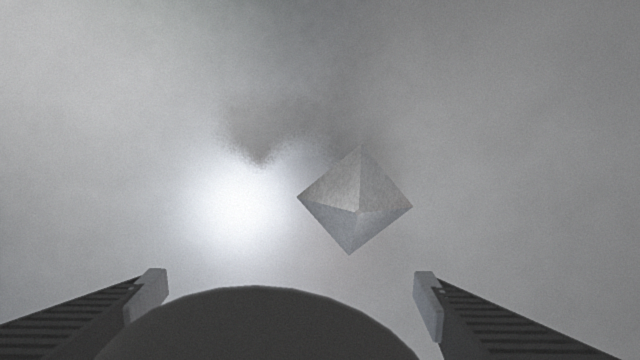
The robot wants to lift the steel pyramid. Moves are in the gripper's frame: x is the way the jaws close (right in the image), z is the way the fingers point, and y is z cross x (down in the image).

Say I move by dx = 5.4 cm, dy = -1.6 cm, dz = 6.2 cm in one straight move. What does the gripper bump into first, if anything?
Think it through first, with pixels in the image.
Path of the gripper's tip: (290, 282) to (406, 190)
Height above the table: 8.2 cm to 2.0 cm
Nothing is in the way.
Answer: Nothing

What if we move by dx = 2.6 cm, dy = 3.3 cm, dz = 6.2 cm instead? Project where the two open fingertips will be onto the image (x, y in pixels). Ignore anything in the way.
(271, 275) and (426, 277)
